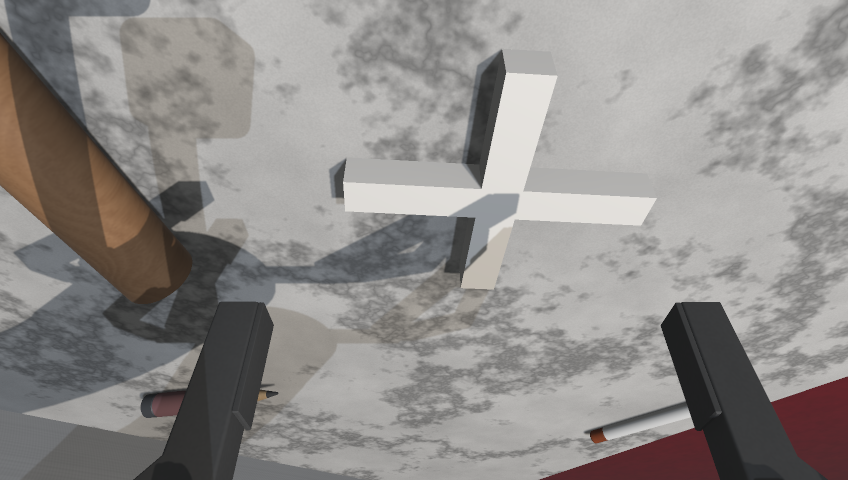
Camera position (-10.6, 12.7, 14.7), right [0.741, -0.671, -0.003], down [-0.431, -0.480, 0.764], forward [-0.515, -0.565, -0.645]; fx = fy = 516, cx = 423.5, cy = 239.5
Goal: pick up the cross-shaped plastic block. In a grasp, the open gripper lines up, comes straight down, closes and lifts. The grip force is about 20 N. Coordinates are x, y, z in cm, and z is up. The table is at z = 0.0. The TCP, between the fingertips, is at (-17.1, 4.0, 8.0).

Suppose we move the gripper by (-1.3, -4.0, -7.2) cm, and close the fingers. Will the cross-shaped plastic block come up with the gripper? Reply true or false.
false

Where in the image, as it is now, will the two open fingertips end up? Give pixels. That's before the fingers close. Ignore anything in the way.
(372, 208) and (620, 208)

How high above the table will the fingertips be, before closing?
0.7 cm

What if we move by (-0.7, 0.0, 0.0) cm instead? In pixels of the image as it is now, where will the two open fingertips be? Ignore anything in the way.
(254, 322) and (641, 323)

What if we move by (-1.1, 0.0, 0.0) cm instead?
(244, 328) and (624, 328)
